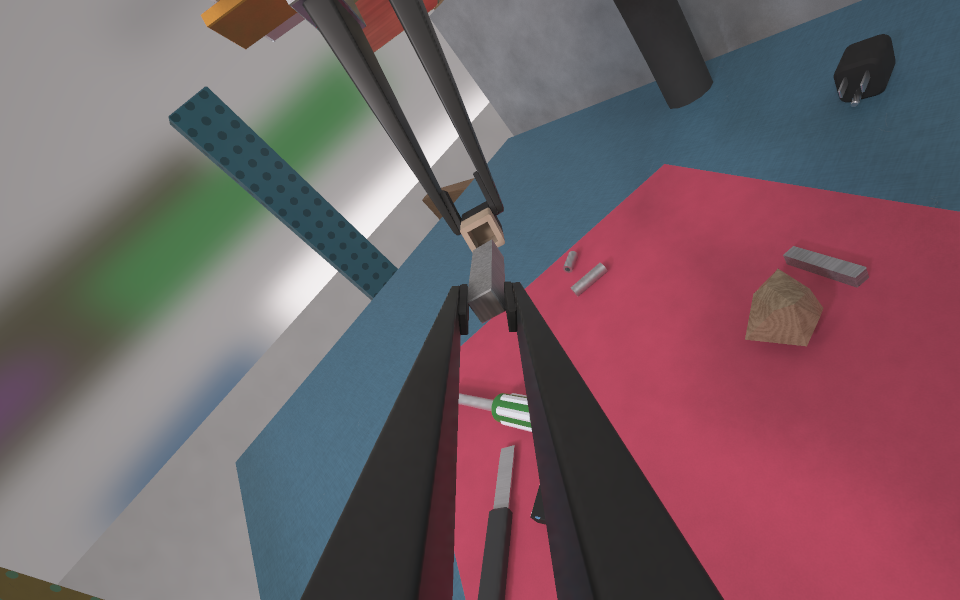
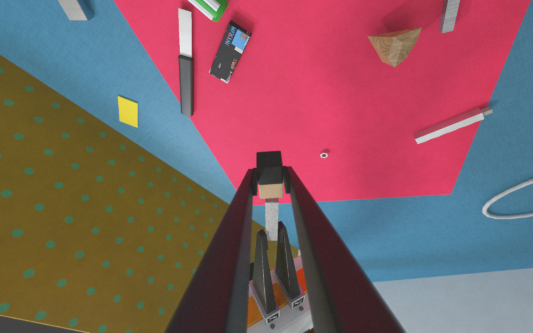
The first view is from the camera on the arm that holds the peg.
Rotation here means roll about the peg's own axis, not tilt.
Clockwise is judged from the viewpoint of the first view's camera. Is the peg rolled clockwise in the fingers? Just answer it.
no

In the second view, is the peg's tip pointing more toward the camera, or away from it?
toward

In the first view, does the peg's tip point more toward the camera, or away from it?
away
